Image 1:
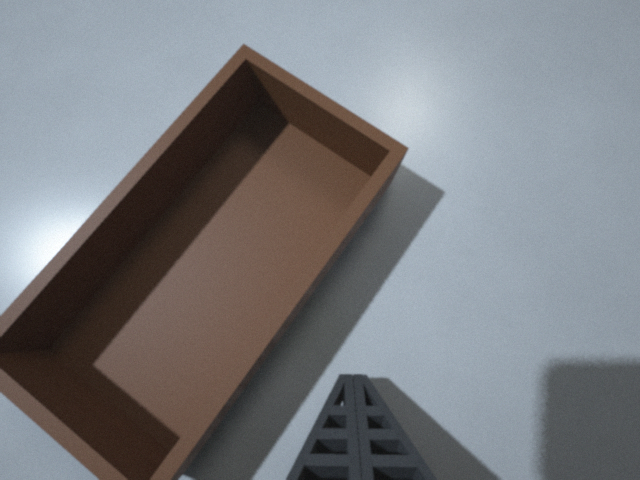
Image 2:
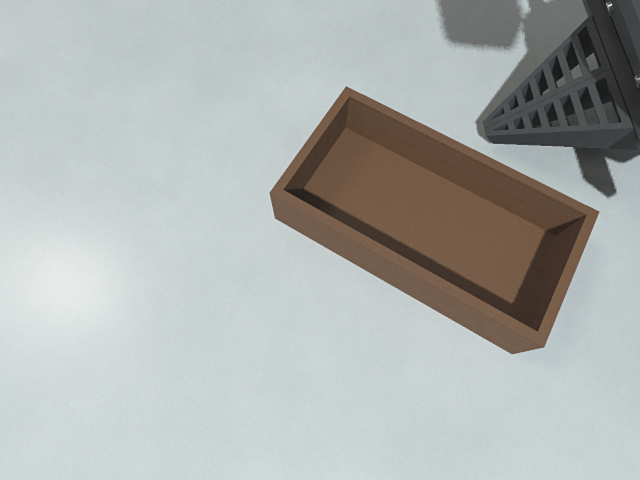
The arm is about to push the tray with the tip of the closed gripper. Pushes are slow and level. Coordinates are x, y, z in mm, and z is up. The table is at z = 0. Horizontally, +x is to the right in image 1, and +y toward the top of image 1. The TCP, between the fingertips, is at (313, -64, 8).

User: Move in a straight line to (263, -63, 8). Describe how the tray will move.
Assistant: It slides, and turns clockwise by about 20° (seen from above).

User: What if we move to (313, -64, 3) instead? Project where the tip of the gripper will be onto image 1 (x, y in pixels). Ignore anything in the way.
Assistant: (350, 380)

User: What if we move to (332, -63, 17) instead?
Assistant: (421, 384)

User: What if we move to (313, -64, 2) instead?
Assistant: (350, 380)

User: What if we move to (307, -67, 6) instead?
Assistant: (332, 393)
